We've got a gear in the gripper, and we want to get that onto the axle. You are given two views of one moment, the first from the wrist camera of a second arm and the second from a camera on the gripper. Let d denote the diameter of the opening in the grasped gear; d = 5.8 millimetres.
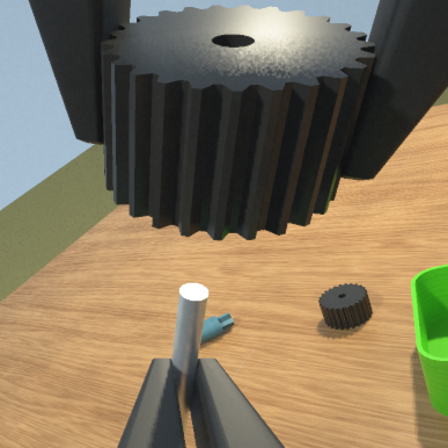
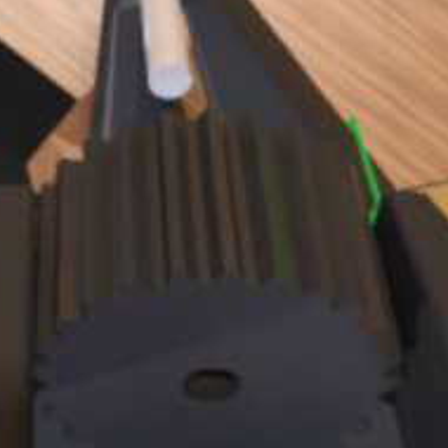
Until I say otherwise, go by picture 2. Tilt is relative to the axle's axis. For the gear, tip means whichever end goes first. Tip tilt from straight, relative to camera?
3° toward the camera.

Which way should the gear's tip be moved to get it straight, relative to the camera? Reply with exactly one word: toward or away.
away

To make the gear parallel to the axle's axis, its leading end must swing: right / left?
left

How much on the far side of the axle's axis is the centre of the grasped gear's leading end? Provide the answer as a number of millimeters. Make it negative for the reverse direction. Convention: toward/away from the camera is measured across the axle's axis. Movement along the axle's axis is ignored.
0.6

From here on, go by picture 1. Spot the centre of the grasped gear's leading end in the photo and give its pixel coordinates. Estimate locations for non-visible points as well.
(217, 175)

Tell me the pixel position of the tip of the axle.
(194, 291)

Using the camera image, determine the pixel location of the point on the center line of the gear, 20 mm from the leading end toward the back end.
(232, 42)

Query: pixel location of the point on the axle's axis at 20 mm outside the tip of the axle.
(207, 195)

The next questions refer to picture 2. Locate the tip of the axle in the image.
(170, 81)

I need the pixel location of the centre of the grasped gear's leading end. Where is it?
(197, 223)

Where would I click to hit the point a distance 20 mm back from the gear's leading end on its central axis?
(211, 383)

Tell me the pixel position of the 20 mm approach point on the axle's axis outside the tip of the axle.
(184, 195)

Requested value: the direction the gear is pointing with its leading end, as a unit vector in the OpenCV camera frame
[0.06, -0.68, 0.73]

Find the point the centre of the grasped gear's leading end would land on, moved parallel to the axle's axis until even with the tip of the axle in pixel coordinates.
(178, 84)

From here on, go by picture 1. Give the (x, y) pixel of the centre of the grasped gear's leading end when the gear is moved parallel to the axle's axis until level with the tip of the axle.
(199, 294)
